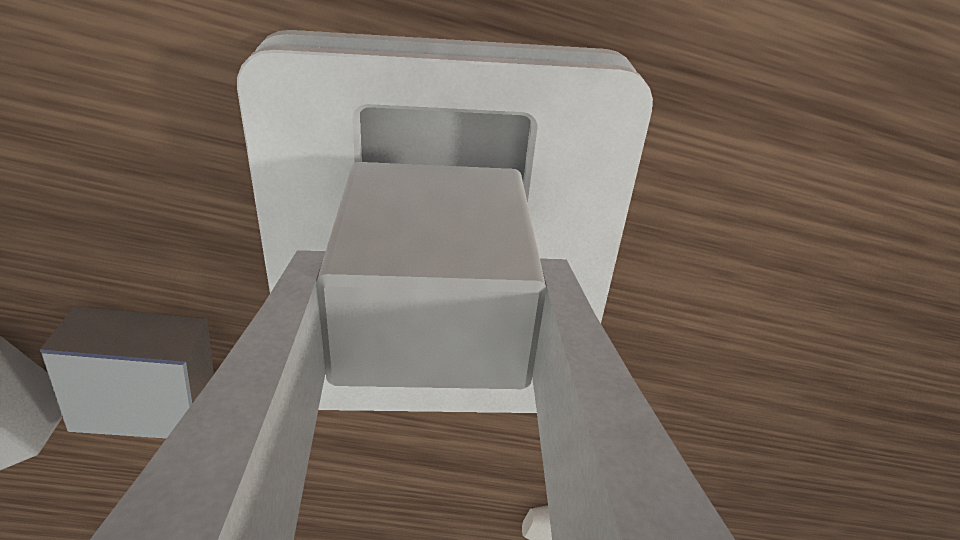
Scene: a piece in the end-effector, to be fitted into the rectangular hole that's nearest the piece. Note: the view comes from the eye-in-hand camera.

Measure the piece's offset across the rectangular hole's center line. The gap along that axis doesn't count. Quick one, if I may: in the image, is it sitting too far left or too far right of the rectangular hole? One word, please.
left
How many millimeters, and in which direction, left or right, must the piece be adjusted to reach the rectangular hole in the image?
1.5 mm, right
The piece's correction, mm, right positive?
1.5 mm
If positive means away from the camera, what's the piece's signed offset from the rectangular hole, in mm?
+7.0 mm
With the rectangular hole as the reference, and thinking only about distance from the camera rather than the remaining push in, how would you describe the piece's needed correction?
Closer to the camera
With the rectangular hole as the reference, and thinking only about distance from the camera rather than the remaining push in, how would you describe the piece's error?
Further from the camera than the target
